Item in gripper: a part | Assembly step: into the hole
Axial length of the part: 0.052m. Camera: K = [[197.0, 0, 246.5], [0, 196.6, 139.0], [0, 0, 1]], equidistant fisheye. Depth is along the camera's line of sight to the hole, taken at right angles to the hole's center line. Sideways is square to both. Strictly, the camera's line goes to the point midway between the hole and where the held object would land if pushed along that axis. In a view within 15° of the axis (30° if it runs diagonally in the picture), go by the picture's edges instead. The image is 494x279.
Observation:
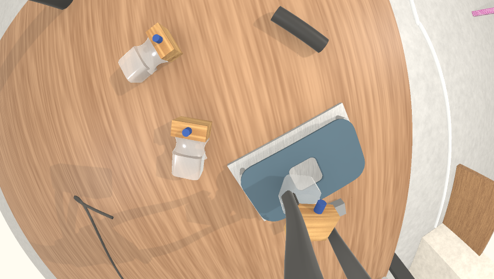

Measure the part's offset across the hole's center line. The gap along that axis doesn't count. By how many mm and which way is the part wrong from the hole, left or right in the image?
14.5 mm left
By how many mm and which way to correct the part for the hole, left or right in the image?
14.5 mm right
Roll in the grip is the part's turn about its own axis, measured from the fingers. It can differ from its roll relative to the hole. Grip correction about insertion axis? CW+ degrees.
+28.6°
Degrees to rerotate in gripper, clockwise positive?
+28.6°
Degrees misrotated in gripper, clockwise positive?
-28.6°
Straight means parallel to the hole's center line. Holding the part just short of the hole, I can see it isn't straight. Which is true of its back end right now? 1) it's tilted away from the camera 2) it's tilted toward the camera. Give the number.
1
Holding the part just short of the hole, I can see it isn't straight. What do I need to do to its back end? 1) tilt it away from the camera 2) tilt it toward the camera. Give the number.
2
